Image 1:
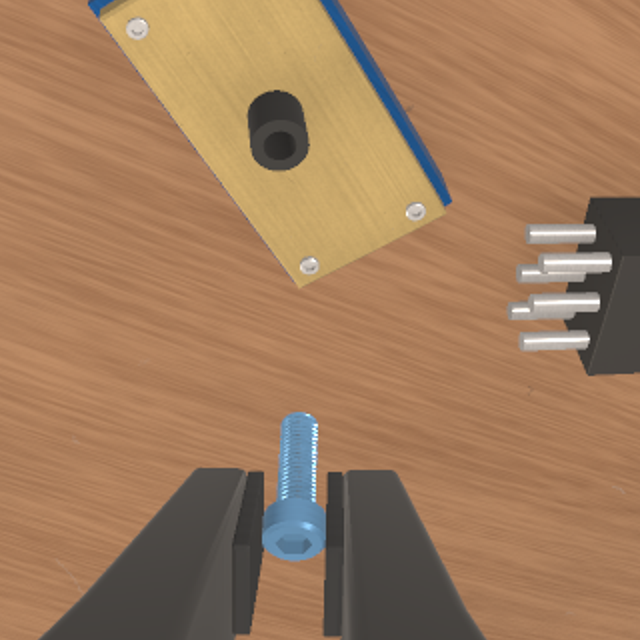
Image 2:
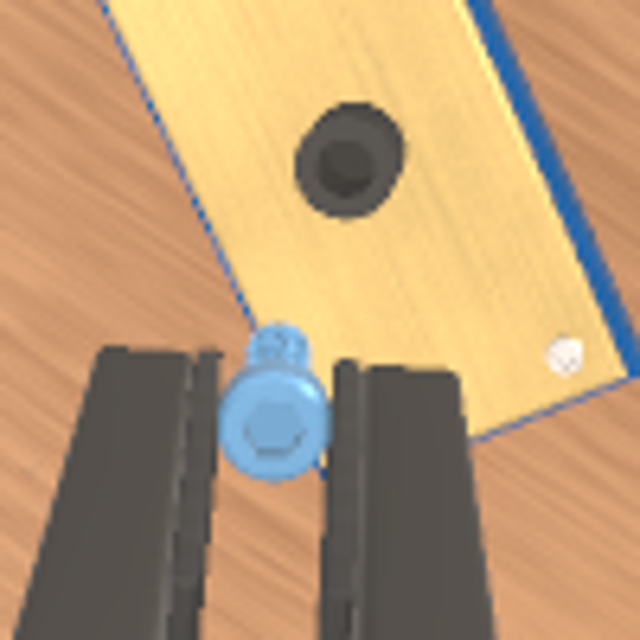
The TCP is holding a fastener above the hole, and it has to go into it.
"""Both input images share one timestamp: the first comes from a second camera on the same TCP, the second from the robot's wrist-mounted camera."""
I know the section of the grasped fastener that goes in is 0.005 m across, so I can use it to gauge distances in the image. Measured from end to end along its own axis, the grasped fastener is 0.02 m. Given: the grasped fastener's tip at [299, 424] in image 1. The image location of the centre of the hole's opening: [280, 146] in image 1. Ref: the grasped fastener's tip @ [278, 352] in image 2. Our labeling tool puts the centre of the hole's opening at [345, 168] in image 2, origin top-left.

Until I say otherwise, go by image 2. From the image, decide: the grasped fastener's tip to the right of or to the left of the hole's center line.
right
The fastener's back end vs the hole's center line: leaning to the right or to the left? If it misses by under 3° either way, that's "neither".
right
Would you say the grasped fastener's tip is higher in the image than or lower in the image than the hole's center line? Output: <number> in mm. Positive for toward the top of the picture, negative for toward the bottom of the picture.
-2
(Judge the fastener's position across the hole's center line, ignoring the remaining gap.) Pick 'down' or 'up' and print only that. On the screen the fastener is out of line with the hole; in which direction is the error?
down
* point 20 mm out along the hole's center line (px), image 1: [288, 202]
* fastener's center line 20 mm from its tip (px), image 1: [293, 541]
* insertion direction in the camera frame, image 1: [-0.03, -0.53, 0.85]
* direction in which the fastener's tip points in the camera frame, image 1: [0.09, -0.53, 0.84]
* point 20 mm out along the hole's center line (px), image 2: [325, 200]
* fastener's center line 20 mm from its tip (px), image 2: [273, 428]
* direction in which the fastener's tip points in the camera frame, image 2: [0.10, -0.29, 0.95]
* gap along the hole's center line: 76 mm
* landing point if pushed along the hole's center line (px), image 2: [370, 185]
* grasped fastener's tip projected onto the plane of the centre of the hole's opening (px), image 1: [264, 139]
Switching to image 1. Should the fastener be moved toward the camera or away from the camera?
away from the camera
